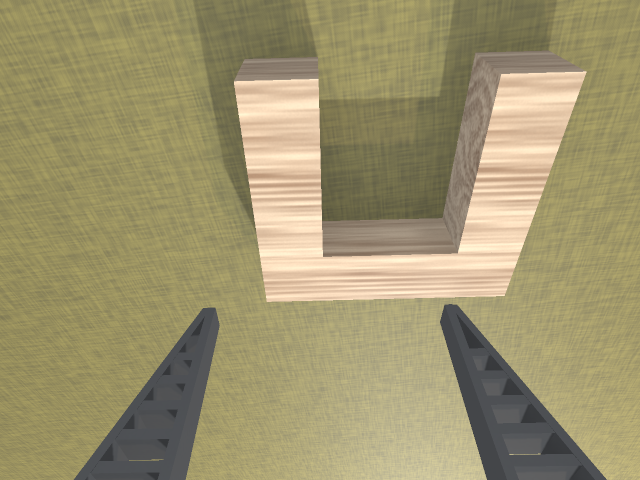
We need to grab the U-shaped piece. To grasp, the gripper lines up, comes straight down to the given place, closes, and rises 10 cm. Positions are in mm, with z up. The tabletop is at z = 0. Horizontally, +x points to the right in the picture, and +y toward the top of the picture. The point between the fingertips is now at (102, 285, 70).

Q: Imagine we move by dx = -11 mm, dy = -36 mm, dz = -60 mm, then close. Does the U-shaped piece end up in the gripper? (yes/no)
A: no

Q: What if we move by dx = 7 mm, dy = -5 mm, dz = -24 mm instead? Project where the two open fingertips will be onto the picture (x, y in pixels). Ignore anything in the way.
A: (249, 276) and (443, 273)

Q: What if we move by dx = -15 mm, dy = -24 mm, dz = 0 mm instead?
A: (186, 360) and (389, 357)
